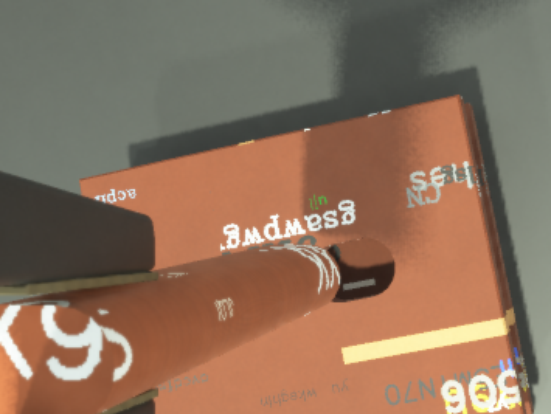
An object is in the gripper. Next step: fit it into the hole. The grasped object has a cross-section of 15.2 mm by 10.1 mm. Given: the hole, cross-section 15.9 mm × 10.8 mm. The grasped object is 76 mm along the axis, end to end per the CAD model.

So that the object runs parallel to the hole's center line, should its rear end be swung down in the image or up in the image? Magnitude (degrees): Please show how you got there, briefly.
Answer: Tip at (292, 277)
50 mm back along its center line: (159, 322)
If it were straight, that would be at (166, 307)
The difference has a component of 14.8 px down in the image
At about 9.21 px/mm, that's 14.8 / 9.21 = 1.6 mm
Its rear end leans asin(1.6 / 50) = 2° that way, so its tip points up in the image
Answer: 2 degrees up
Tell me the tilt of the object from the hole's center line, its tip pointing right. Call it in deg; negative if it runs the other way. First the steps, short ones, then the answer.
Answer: Tip at (292, 277)
50 mm back along its center line: (159, 322)
If it were straight, that would be at (166, 307)
The difference has a component of 7.1 px left
At about 8.77 px/mm, that's 7.1 / 8.77 = 0.8 mm
Its rear end leans asin(0.8 / 50) = 1° that way, so its tip points right
Answer: 1
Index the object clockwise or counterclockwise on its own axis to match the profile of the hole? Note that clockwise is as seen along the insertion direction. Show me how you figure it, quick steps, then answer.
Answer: Across its tip, its midline runs from (291, 244) to (292, 309)
Matched to the hole, that would run from (285, 244) to (299, 309)
So it's rolled about 11° clockwise
Answer: counterclockwise
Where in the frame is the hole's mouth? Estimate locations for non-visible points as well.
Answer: (352, 270)
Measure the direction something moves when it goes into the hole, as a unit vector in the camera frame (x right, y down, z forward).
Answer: [0.16, -0.02, 0.99]
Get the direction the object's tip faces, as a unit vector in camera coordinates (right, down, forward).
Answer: [0.18, -0.05, 0.98]
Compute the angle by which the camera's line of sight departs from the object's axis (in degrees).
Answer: 18
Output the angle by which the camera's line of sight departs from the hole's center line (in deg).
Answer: 13
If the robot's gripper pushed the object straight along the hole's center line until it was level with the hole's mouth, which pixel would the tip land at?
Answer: (338, 266)
